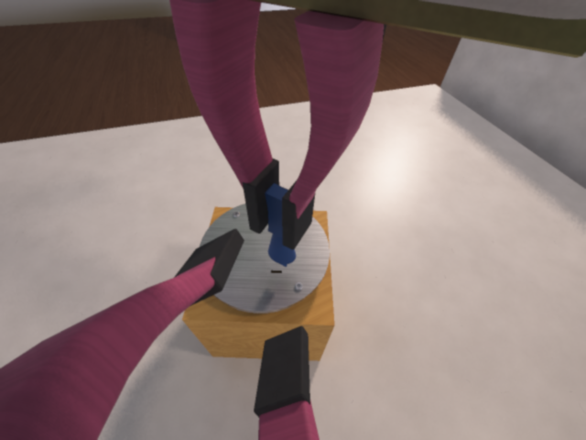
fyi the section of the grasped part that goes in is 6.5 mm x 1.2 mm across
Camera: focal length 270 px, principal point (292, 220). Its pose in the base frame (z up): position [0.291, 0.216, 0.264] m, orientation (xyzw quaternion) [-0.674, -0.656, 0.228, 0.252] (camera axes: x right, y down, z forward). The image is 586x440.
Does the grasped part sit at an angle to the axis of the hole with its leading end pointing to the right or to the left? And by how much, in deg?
0.0 degrees
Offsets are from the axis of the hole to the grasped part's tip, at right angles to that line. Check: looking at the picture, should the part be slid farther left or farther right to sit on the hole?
Farther left
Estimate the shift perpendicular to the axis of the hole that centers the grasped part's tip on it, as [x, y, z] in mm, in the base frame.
[-0.2, -3.9, 0.0]
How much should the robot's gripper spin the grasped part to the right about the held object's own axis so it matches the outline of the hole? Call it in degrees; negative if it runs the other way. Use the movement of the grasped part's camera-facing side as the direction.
29.0
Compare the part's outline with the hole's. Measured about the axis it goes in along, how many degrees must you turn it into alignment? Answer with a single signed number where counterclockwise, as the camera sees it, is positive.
+29.0 degrees
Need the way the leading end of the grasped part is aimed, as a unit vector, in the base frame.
[0.00, 0.00, -1.00]
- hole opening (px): (276, 271)
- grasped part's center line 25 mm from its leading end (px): (281, 241)
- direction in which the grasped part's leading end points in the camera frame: [-0.02, 0.64, 0.77]
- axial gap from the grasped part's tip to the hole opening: 10 mm
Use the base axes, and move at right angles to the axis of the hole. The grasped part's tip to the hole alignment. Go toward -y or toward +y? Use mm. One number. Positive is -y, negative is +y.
4
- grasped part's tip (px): (282, 264)
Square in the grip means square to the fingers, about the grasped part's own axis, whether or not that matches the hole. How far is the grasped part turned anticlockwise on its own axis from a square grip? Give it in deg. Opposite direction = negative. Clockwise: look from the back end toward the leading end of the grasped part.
-2.0
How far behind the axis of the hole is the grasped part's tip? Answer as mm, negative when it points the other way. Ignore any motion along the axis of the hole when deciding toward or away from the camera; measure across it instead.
0
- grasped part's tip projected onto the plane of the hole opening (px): (282, 271)
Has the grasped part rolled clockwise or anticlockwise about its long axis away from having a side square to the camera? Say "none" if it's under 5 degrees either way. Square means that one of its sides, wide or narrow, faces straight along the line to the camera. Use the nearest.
clockwise
